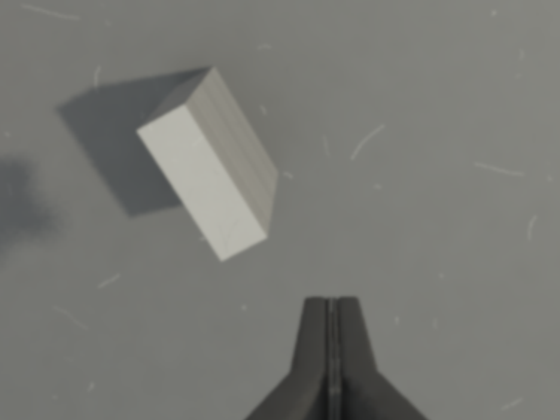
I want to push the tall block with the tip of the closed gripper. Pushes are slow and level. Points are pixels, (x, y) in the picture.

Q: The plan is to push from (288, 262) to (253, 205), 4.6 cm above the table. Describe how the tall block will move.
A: It slides along with almost no turn.
